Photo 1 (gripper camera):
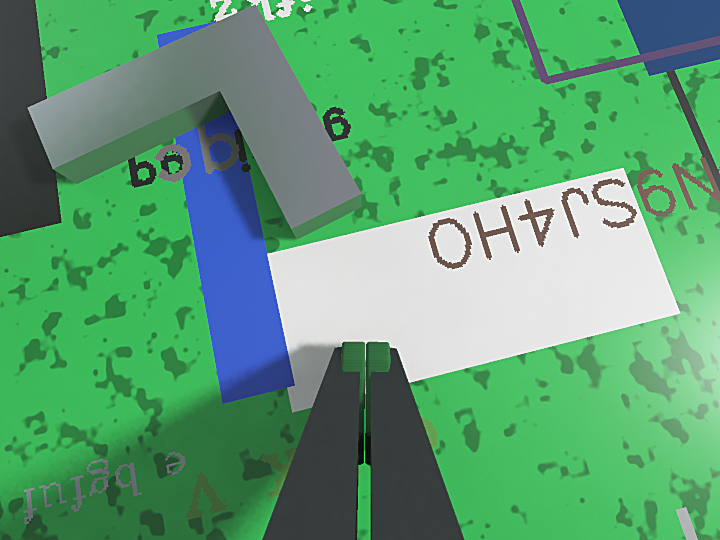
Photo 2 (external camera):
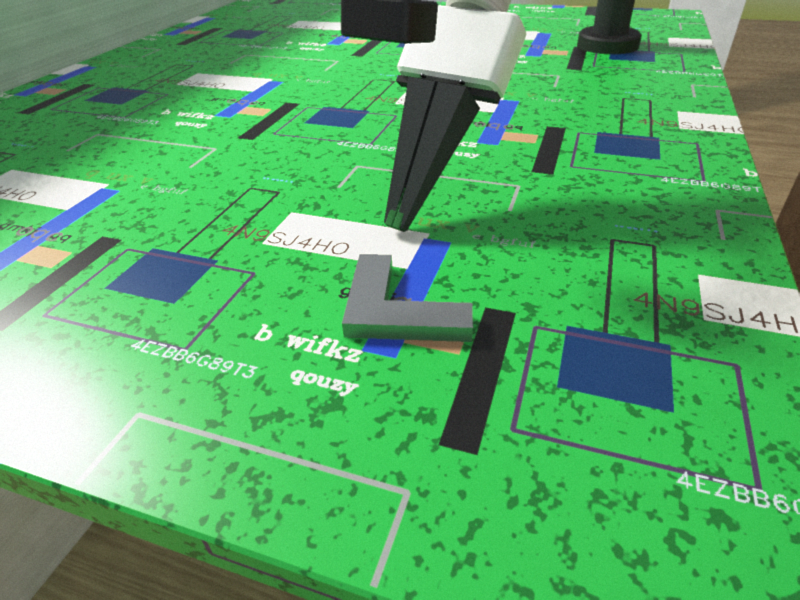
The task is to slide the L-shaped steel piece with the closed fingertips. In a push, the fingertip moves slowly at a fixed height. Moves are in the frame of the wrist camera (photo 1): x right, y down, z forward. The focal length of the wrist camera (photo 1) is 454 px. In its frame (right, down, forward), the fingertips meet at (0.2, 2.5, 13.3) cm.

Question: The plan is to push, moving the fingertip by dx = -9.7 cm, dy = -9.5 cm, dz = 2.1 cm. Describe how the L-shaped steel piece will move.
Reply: It slides, and turns clockwise by about 35° (seen from above).
